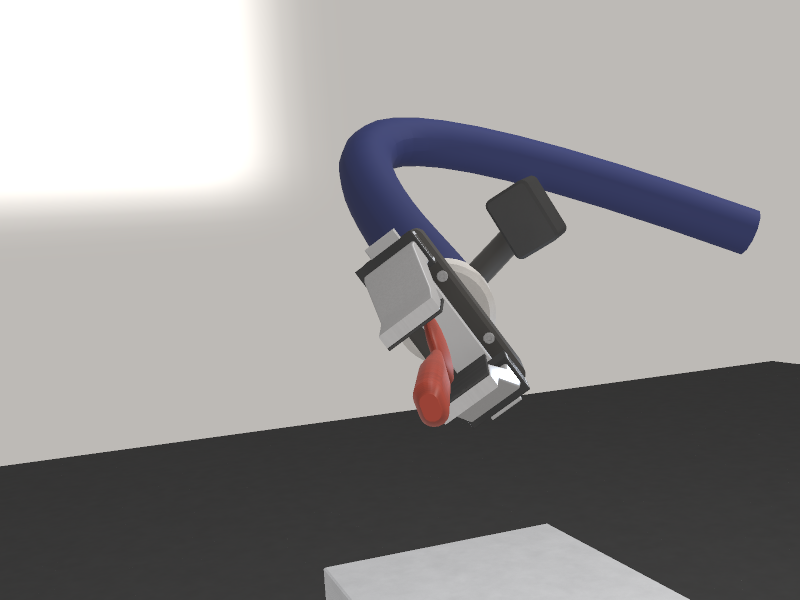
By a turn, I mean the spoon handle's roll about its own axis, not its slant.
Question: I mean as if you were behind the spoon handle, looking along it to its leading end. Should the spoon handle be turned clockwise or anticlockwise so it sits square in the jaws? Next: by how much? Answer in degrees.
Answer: 16.5° clockwise
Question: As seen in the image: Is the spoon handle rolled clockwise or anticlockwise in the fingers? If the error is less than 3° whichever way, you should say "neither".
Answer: Clockwise
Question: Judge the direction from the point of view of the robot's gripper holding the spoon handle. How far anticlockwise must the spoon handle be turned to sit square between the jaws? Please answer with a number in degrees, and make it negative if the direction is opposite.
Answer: -16.5
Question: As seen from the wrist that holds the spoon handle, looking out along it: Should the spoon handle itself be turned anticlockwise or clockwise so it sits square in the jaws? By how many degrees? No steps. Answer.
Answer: 16.5° clockwise
